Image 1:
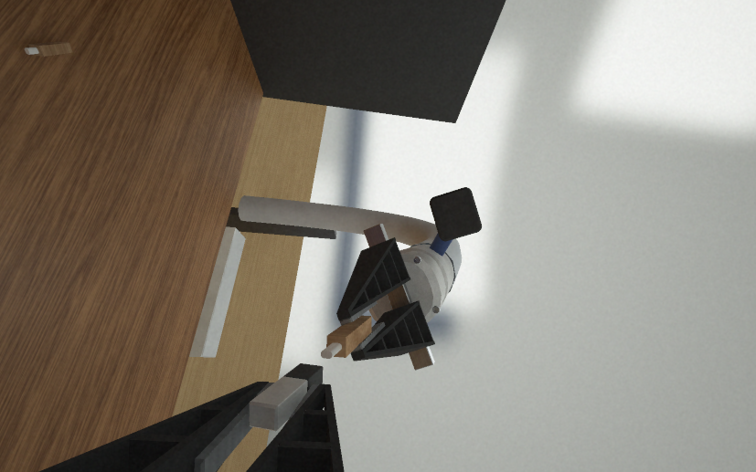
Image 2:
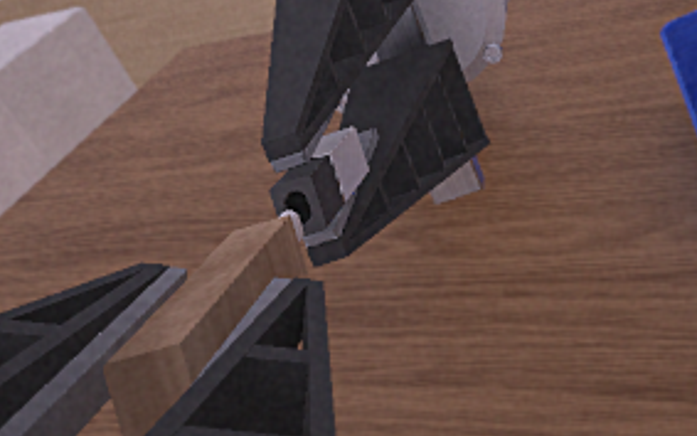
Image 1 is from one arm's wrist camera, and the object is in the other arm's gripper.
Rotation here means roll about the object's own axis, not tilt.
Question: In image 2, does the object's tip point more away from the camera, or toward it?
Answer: Away
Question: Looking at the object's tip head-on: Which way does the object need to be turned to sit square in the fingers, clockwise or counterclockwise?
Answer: Counterclockwise
